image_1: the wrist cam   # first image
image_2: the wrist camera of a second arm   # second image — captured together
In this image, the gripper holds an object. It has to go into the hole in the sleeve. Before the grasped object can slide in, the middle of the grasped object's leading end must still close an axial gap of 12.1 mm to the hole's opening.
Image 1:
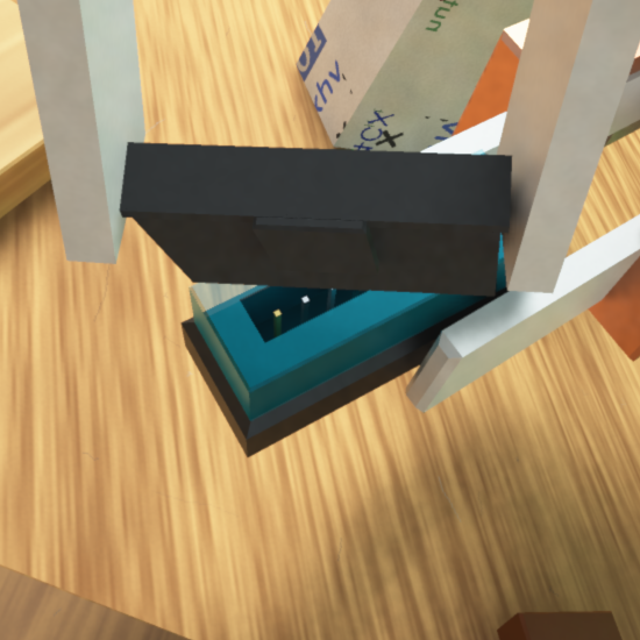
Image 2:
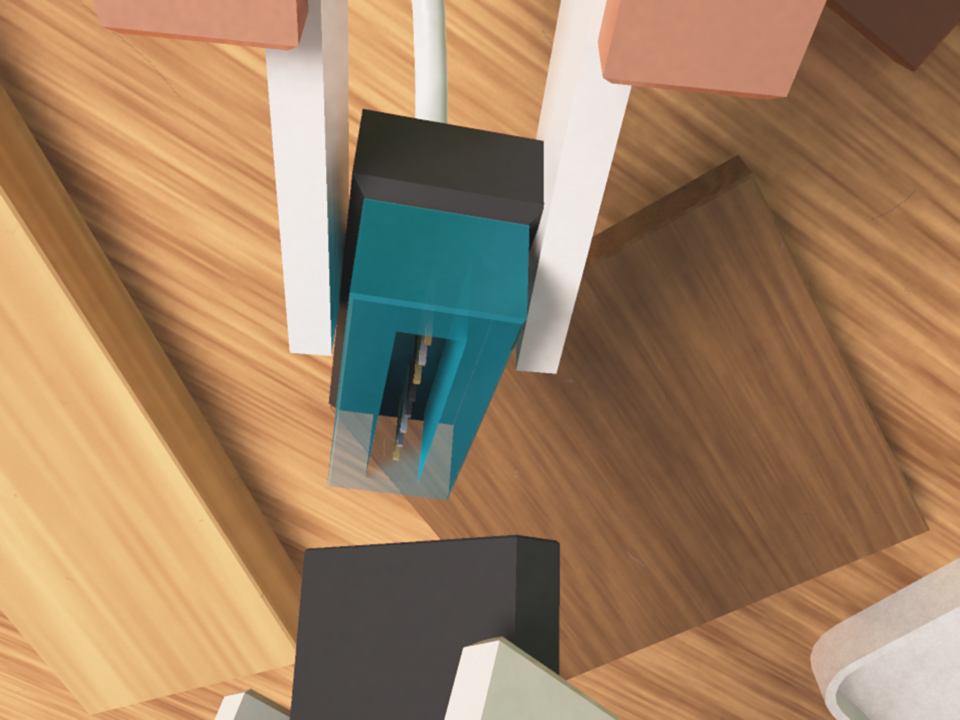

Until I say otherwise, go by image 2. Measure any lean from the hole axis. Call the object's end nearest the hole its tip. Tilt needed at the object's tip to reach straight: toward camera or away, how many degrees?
Away, 14°
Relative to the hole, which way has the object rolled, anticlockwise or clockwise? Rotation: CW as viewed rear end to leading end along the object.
clockwise
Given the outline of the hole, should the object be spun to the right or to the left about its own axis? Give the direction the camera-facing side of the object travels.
left
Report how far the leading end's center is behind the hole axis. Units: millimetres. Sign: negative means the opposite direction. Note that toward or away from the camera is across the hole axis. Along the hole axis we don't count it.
+8
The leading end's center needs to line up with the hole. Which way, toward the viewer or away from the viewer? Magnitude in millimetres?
8 mm toward
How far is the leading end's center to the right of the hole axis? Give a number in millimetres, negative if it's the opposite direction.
+3
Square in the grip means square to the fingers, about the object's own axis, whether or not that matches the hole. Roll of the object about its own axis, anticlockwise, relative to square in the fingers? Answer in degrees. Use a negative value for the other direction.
-1
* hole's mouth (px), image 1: [373, 260]
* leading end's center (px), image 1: [344, 263]
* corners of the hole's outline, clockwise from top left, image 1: [239, 299], [472, 186], [500, 224], [264, 343]
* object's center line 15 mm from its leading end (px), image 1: [328, 223]
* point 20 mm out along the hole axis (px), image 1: [388, 184]
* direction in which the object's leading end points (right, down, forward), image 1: [0.07, 0.27, 0.96]
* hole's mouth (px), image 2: [408, 419]
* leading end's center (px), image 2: [419, 544]
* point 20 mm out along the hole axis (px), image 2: [391, 591]
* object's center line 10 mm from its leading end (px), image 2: [415, 634]
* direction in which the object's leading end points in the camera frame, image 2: [0.03, -0.96, 0.29]
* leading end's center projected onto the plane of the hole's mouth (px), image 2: [428, 449]
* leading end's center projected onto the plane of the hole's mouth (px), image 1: [338, 304]
